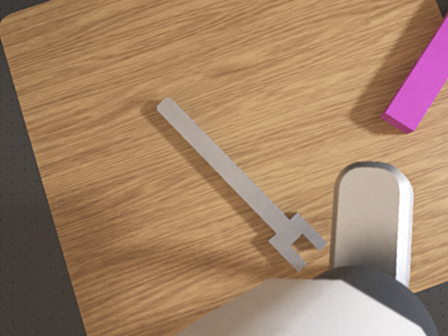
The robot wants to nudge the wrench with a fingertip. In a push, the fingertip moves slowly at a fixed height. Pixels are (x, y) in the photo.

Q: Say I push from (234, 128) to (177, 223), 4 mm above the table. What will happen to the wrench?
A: It slides, and turns counterclockwise by about 50° (seen from above).
